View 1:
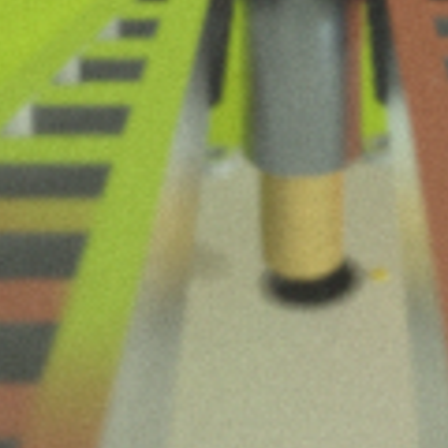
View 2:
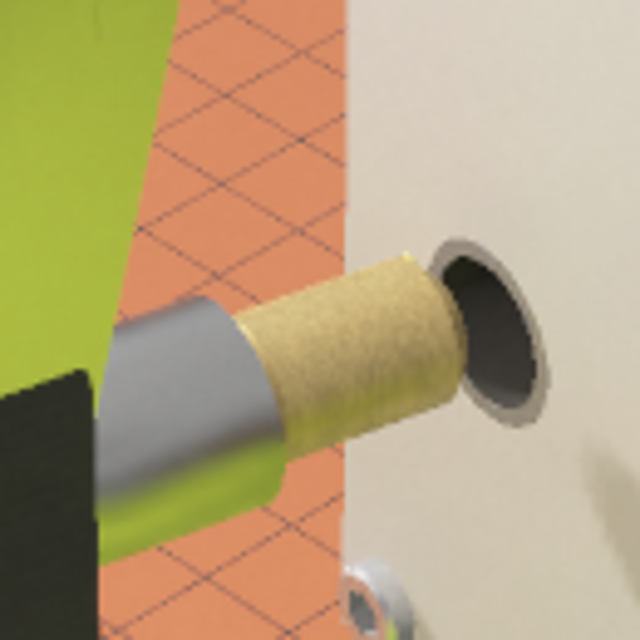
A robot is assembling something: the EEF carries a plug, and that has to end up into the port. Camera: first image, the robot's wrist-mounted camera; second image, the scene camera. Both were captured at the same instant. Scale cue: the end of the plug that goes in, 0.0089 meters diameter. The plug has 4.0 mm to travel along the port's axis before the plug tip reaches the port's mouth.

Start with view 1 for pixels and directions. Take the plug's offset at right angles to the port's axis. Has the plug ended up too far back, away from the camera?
No
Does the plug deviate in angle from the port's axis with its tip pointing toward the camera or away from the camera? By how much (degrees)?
0 degrees
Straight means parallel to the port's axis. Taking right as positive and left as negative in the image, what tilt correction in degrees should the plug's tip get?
4°
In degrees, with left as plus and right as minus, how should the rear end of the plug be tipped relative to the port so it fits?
+4°
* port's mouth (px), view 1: (311, 280)
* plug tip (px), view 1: (302, 263)
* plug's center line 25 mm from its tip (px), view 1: (301, 50)
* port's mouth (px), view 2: (487, 332)
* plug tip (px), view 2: (439, 323)
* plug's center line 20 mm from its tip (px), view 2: (135, 434)
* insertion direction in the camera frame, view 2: [0.83, -0.36, 0.43]
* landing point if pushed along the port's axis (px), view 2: (495, 299)
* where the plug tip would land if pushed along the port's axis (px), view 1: (304, 295)
